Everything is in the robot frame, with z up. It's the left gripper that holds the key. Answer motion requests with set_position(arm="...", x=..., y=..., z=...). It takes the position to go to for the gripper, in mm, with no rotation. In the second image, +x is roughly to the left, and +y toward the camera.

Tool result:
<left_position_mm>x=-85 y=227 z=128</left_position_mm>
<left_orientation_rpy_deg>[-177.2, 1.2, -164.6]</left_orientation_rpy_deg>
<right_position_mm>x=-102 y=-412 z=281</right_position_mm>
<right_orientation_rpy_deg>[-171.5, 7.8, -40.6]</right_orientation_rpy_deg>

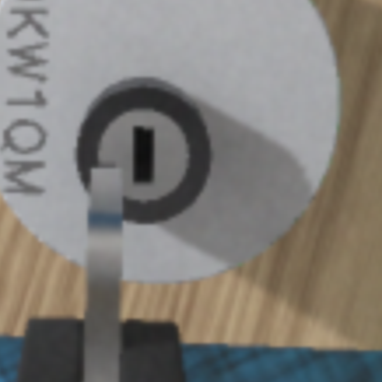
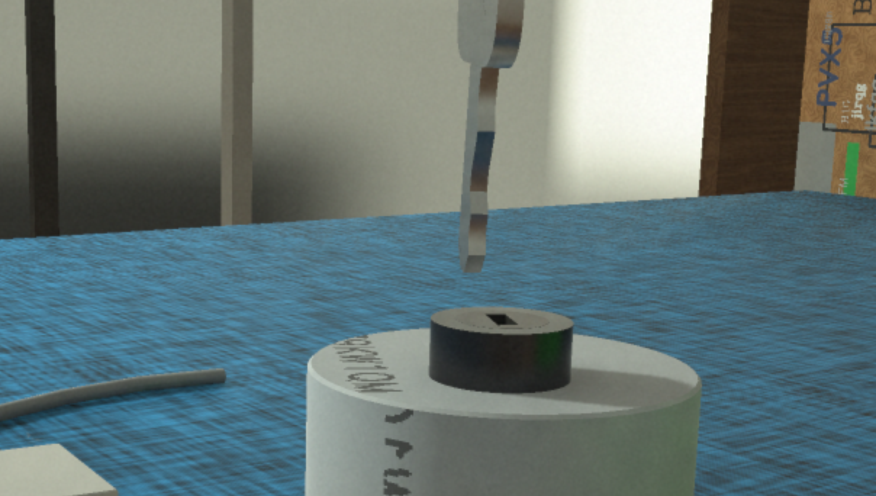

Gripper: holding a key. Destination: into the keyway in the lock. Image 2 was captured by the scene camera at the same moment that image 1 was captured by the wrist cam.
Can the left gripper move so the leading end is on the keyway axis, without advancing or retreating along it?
set_position(arm="left", x=-90, y=223, z=128)
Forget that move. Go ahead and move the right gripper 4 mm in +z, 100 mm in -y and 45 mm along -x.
set_position(arm="right", x=-147, y=-512, z=285)
